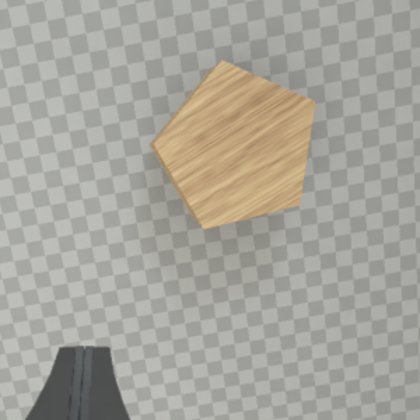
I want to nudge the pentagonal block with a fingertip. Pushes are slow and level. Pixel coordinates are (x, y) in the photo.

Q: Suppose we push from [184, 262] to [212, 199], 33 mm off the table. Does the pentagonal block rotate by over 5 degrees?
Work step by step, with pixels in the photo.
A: In the photo, it goes mostly up.
The center of mass is at [230, 149].
The push's line passes through the center of mass.
Pushing up, through the center of mass, slides it with almost no turn.
Answer: No
